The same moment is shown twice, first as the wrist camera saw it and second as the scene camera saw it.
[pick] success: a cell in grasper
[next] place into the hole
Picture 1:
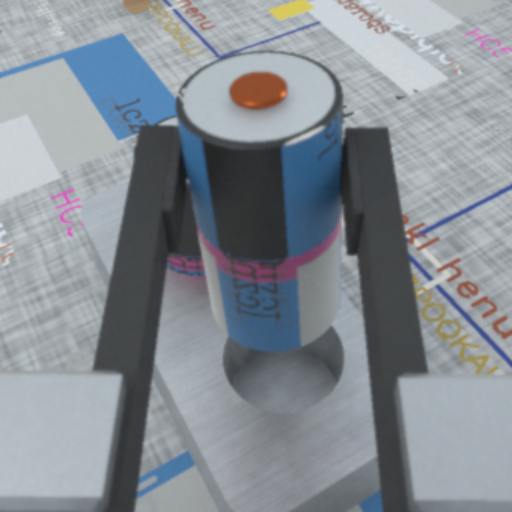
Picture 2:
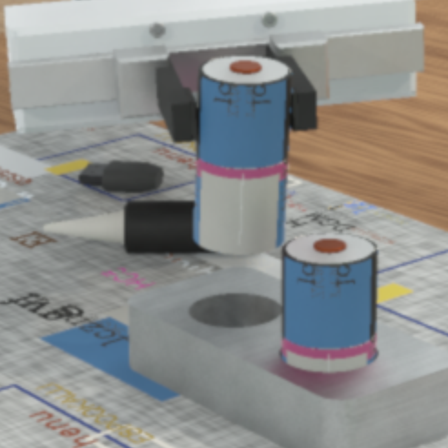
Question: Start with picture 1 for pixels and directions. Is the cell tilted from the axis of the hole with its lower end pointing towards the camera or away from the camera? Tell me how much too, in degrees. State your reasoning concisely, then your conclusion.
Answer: If it were straight, the cell would be seen about 36° from end-on
It's seen about 38° from end-on
Its top leans 38 - 36 = 2° away from the camera, so its lower end points towards the camera
Final answer: towards, 2°

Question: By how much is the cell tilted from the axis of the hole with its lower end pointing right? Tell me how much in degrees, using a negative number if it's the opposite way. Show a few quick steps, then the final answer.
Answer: Lower end at (275, 297)
50 mm back along its center line: (258, 93)
If it were straight, that would be at (270, 102)
The difference has a component of 11.4 px left
At about 6.53 px/mm, that's 11.4 / 6.53 = 1.7 mm
Its top leans asin(1.7 / 50) = 2° that way, so its lower end points right
Final answer: 2

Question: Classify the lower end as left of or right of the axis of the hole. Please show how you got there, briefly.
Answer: Lower end at (275, 297), hole at (283, 355)
Gap along the axis ≈ 21.9 mm
Pushed straight in, it lands at (277, 355)
Its miss has a component of 5.9 px left
Scale that way ≈ 4.48 px/mm
Offset = 5.9 / 4.48 = 1.3 mm
Final answer: left
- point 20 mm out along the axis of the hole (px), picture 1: (282, 302)
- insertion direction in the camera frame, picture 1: [0.02, 0.72, 0.69]
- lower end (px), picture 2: (239, 238)
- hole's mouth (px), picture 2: (235, 310)
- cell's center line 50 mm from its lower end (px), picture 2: (245, 69)
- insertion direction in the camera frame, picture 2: [0.05, 0.90, 0.43]
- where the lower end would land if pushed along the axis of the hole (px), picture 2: (239, 309)

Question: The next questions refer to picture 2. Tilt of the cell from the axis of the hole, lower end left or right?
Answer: left
